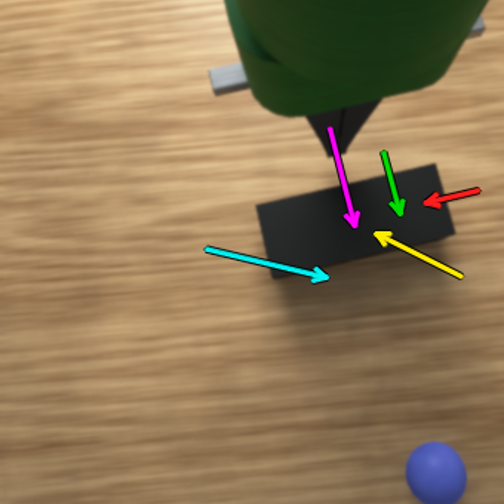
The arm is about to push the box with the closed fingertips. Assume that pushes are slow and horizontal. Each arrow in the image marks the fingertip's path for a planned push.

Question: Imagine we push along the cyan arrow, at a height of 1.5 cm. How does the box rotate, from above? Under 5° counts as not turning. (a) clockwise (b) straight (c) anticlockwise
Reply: c
